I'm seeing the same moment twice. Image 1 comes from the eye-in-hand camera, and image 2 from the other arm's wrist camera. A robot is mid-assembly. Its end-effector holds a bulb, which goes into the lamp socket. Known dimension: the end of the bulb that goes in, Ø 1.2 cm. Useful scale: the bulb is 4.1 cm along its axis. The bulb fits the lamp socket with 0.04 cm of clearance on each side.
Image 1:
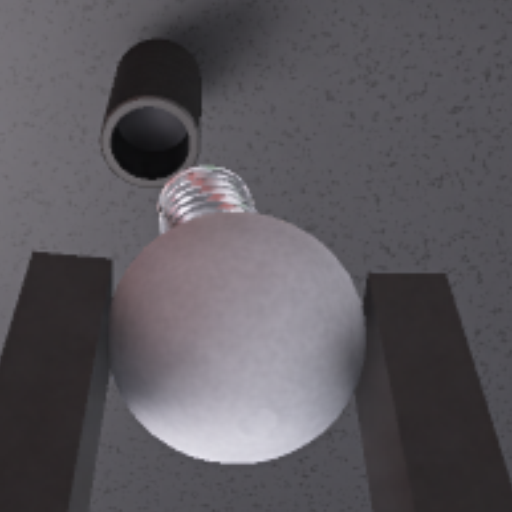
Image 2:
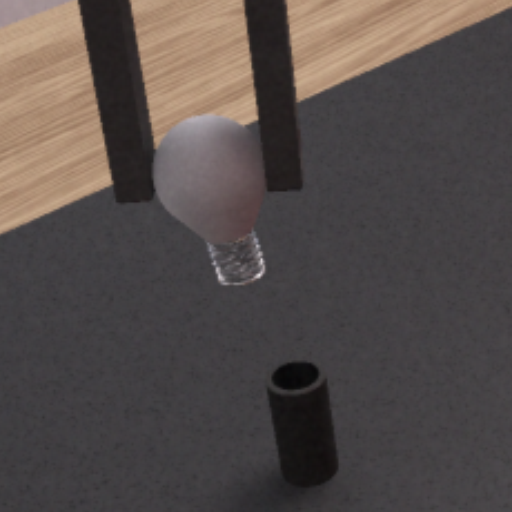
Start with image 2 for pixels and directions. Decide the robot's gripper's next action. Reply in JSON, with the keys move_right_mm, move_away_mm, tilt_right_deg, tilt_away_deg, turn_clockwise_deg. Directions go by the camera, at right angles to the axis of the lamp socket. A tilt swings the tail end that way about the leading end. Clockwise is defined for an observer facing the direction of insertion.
{"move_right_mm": 8.9, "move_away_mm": 6.4, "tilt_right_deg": 6, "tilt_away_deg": -7, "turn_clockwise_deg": 0}
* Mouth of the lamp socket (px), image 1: [150, 143]
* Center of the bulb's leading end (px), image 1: [203, 202]
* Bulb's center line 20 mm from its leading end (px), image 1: [226, 296]
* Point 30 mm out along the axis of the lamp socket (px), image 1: [139, 226]
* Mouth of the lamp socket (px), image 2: [295, 375]
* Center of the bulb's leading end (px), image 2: [242, 275]
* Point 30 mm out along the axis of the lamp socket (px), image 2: [280, 280]
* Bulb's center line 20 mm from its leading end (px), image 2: [219, 201]
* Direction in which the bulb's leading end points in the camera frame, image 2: [0.19, 0.86, 0.47]
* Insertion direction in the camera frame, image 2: [0.06, 0.83, 0.56]
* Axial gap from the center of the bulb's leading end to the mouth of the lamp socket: 37.0 mm
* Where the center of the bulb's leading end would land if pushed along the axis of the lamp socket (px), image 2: [264, 395]
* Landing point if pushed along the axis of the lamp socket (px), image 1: [203, 103]

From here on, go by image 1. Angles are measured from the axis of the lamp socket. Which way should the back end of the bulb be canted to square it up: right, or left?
It should be canted left.

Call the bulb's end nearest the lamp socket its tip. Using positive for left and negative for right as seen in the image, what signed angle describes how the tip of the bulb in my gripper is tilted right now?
7°

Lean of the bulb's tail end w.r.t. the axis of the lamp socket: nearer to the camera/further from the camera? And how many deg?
6° further

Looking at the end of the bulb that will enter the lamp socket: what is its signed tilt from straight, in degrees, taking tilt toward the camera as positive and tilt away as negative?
6°

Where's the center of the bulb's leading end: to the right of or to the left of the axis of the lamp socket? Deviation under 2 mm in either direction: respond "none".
Right
